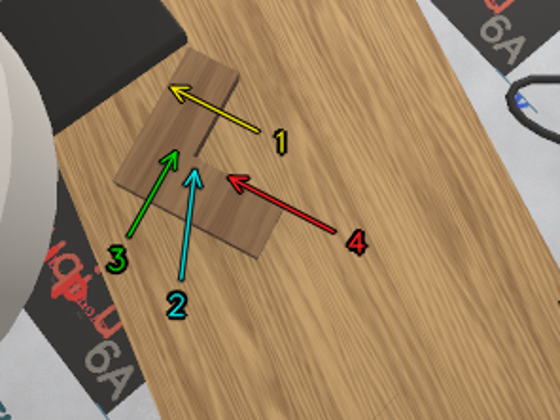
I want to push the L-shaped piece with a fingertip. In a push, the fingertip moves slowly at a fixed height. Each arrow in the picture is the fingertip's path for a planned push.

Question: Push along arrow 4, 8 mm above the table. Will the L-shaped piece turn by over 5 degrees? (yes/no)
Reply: no
